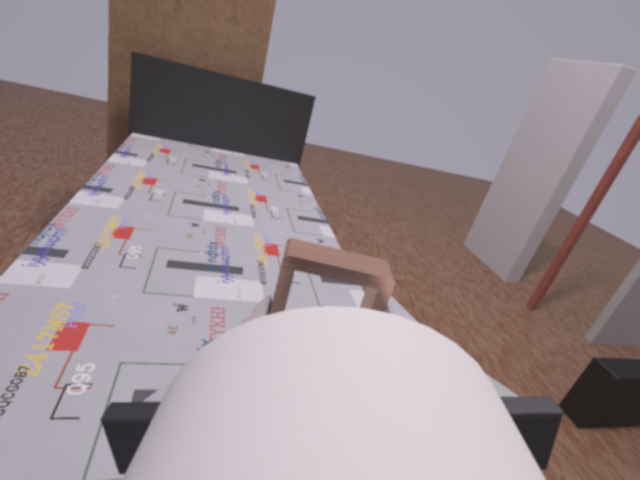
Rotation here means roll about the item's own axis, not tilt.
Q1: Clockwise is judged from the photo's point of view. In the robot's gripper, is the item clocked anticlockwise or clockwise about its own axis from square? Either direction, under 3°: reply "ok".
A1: clockwise

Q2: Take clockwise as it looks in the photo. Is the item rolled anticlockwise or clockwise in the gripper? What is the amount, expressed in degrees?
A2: 16° clockwise

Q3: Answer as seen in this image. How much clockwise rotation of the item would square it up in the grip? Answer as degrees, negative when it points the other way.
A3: -16
